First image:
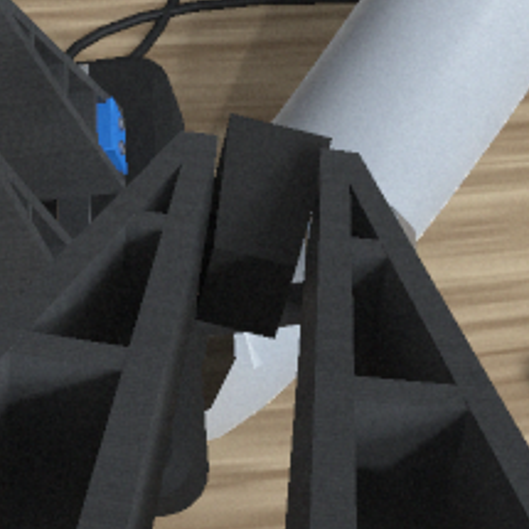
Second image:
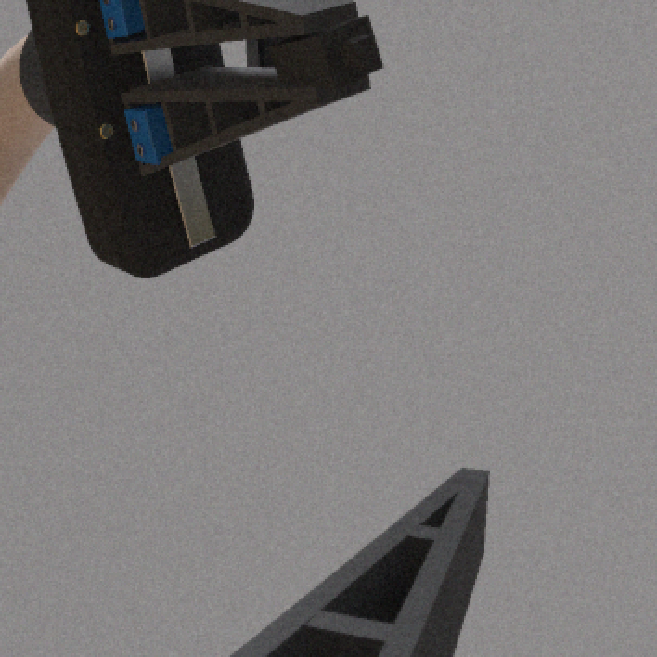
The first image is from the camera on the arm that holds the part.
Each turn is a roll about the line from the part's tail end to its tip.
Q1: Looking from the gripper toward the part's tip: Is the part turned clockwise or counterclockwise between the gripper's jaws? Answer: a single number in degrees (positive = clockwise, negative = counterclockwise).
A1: +6.8
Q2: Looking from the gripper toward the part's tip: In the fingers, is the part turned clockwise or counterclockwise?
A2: Clockwise
